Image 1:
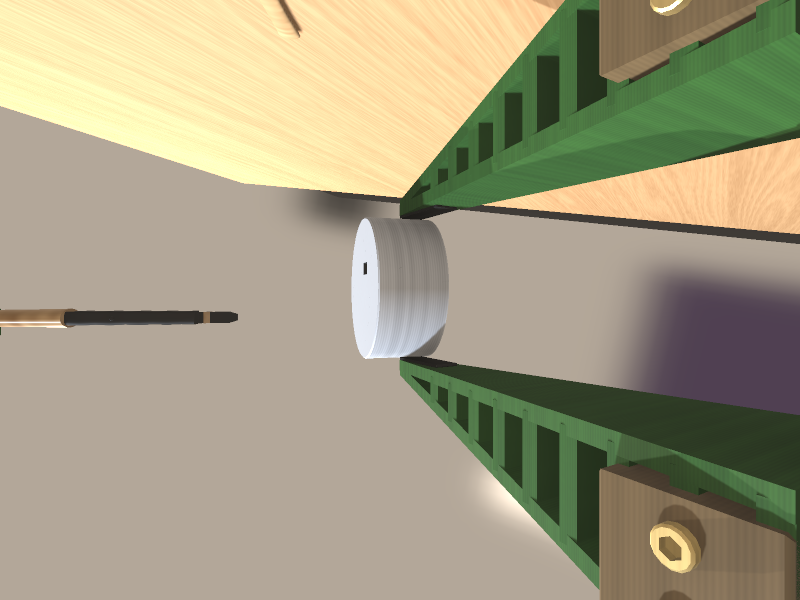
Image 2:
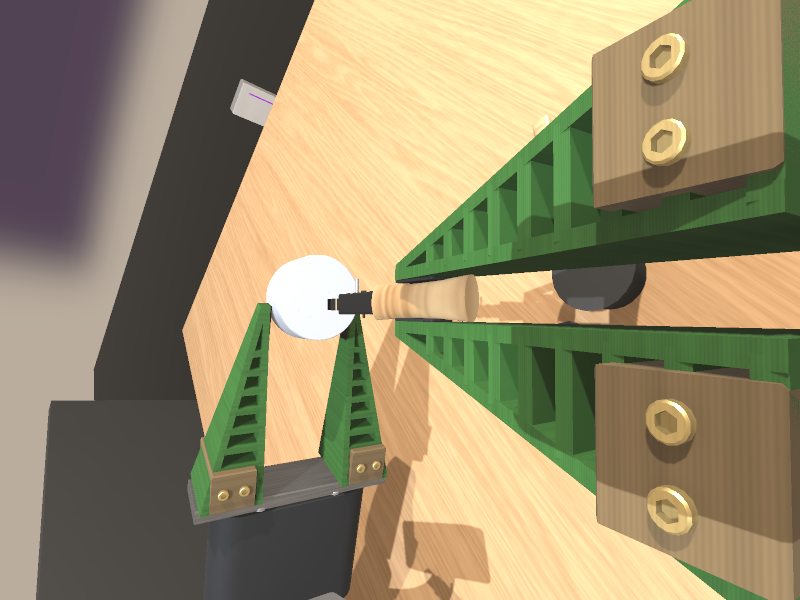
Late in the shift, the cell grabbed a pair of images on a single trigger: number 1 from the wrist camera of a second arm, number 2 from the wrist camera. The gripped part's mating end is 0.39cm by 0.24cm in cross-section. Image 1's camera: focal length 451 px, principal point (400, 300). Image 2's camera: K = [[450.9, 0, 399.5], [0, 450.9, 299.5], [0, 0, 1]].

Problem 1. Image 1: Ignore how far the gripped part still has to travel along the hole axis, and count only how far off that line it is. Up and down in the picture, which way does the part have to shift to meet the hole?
Up
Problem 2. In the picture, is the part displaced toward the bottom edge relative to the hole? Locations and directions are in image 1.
Yes
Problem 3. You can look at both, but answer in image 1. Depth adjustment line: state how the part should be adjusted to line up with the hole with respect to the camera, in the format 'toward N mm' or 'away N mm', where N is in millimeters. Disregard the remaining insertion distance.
away 0.8 mm
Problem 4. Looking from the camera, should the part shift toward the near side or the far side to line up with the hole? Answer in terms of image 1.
Far side
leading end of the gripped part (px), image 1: (237, 317)
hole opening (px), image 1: (365, 268)
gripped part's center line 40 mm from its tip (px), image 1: (26, 318)
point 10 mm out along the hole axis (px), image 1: (323, 267)
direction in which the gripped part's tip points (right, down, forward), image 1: [0.96, 0.01, 0.27]
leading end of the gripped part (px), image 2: (332, 304)
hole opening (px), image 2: (330, 304)
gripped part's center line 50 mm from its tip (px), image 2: (411, 300)
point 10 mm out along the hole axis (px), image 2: (340, 304)
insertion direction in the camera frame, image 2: [-0.52, 0.02, 0.85]
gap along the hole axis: 29.2 mm
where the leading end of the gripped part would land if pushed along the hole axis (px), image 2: (303, 305)
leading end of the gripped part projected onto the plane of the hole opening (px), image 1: (365, 315)
